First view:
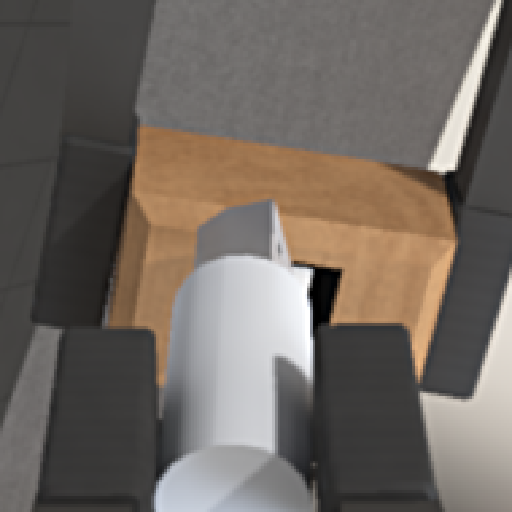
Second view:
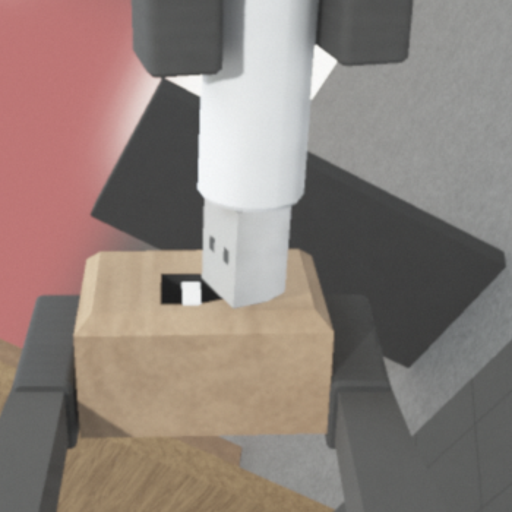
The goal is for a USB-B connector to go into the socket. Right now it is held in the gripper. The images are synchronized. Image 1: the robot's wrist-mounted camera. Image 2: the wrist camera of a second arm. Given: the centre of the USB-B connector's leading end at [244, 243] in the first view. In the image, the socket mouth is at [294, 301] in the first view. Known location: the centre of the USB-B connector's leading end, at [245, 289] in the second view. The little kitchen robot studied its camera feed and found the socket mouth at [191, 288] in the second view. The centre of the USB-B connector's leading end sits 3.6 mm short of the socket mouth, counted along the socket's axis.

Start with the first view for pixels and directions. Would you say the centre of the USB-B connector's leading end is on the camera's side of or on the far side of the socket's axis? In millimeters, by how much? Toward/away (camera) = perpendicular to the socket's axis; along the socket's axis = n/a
8.4 mm to the camera's side

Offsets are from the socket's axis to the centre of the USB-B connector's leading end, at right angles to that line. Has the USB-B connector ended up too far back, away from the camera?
No
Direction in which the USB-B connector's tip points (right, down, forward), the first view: [0.06, -0.49, 0.87]

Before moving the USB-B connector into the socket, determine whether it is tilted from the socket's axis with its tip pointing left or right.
Right

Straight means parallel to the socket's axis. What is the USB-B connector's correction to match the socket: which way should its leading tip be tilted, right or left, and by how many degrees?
Left, 2 degrees
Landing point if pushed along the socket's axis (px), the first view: [243, 224]
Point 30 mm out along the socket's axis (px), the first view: [307, 492]
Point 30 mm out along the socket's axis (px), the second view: [189, 49]

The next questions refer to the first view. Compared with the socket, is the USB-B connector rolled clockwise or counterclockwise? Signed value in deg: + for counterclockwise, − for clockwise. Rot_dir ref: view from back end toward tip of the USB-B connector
24

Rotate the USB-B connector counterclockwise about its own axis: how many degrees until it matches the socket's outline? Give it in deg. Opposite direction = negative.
-24
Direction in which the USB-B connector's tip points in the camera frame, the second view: [-0.03, 0.90, 0.43]
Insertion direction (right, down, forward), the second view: [0.00, 0.90, 0.44]
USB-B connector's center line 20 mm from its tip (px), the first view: [239, 362]
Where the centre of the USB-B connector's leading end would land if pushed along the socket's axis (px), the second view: [244, 316]

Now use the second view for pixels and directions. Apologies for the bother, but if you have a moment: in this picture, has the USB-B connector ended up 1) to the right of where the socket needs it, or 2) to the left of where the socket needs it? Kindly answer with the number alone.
1

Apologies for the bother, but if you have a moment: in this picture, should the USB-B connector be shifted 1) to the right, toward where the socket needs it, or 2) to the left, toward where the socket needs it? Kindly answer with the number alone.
2

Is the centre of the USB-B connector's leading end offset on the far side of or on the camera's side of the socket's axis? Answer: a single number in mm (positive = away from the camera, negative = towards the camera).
-7.0

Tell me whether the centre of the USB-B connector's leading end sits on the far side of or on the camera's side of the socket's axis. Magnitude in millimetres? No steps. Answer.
7.0 mm to the camera's side
